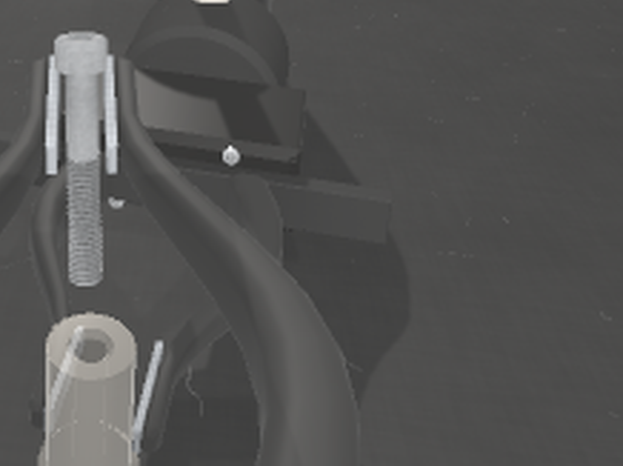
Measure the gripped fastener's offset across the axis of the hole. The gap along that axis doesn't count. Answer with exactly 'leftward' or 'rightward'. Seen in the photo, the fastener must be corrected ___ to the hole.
rightward
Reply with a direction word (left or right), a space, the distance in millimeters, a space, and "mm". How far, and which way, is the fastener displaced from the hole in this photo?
left 1.2 mm
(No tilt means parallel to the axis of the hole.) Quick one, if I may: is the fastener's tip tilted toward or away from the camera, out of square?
Toward
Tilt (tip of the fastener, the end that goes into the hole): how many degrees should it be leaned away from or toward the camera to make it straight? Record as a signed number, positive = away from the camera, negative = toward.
13°
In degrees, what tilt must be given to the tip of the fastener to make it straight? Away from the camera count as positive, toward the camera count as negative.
+13°
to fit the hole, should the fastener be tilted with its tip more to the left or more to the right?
left
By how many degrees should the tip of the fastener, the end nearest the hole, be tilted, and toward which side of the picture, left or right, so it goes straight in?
2° to the left
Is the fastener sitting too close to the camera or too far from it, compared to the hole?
Too close
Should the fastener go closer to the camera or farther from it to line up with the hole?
Farther
